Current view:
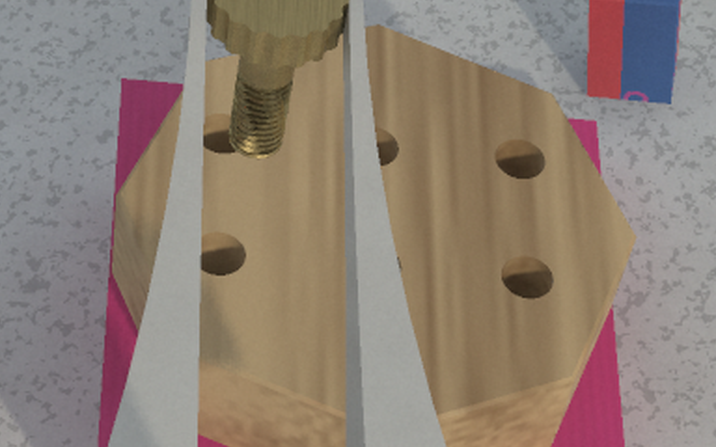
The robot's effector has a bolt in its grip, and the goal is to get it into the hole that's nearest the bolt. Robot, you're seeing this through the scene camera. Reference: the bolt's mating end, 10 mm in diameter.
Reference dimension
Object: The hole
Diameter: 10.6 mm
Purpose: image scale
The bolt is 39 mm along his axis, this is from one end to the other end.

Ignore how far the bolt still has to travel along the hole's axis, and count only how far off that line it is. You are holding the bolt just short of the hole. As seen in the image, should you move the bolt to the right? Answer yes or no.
No
